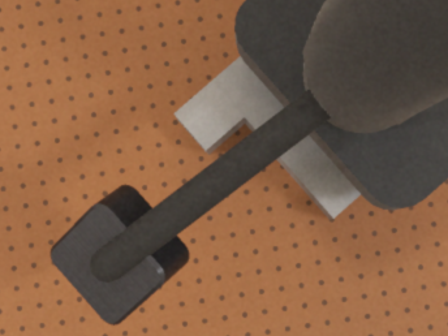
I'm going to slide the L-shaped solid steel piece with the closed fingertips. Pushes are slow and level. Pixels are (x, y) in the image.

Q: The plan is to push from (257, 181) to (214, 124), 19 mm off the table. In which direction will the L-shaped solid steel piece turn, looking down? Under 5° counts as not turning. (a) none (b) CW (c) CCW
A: b
